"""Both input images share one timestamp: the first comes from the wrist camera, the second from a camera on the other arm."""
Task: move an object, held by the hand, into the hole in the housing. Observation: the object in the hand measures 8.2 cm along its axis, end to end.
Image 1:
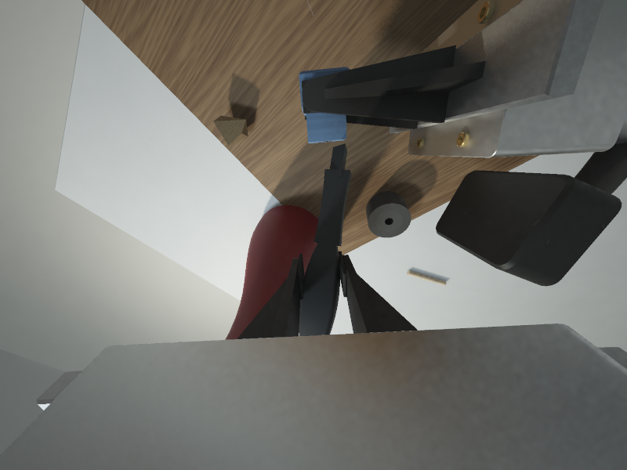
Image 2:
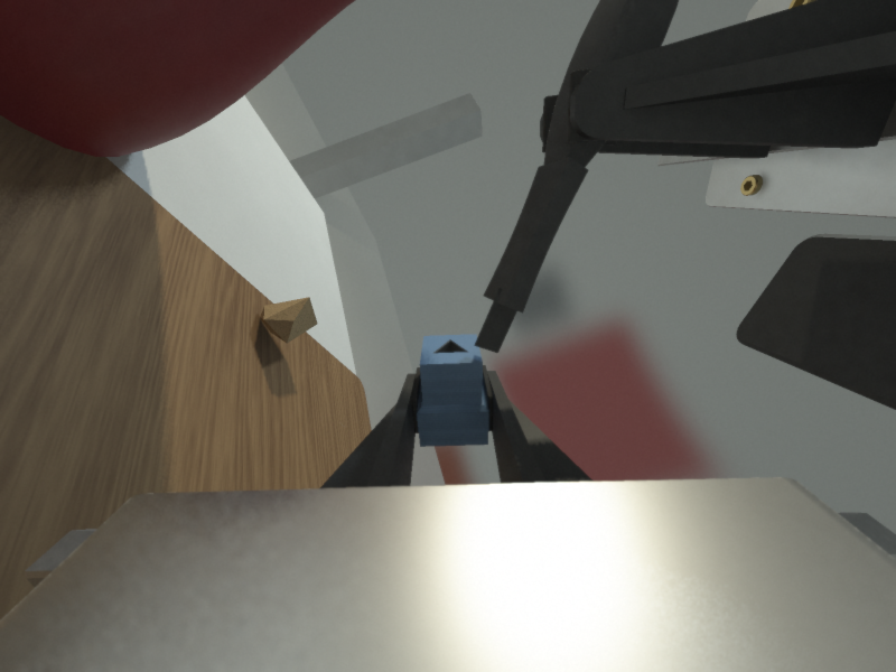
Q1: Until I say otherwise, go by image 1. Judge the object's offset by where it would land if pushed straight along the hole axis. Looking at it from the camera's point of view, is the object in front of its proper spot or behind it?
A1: front
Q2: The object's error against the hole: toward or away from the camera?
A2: Toward
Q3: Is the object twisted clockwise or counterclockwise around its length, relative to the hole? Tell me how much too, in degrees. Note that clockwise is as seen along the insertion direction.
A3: 16.2 degrees counterclockwise
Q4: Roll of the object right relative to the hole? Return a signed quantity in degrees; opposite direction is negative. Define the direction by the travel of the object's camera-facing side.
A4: -16.2
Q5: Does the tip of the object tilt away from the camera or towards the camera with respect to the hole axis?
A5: Away
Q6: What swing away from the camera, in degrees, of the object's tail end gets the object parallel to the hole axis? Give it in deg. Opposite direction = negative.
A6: 25.9
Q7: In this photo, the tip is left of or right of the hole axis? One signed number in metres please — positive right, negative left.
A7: 0.0064
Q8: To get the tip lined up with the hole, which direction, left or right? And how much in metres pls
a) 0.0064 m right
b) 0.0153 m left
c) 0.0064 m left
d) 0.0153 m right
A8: c
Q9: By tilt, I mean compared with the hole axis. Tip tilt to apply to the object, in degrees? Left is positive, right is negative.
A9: +10.2°
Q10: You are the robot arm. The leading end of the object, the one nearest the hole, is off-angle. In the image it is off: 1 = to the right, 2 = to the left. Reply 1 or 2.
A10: 1
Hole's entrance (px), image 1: (326, 141)
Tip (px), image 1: (341, 147)
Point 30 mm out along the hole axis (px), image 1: (329, 208)
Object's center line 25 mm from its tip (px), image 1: (333, 207)
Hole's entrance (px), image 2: (450, 347)
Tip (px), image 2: (482, 346)
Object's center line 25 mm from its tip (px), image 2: (530, 240)
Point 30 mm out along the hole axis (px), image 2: (445, 218)
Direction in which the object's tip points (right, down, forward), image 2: [-0.38, 0.91, 0.19]
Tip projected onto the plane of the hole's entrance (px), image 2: (482, 358)
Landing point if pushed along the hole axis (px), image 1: (341, 139)
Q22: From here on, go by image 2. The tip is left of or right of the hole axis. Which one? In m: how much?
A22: 0.0076 m right
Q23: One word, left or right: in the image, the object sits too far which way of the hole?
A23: right
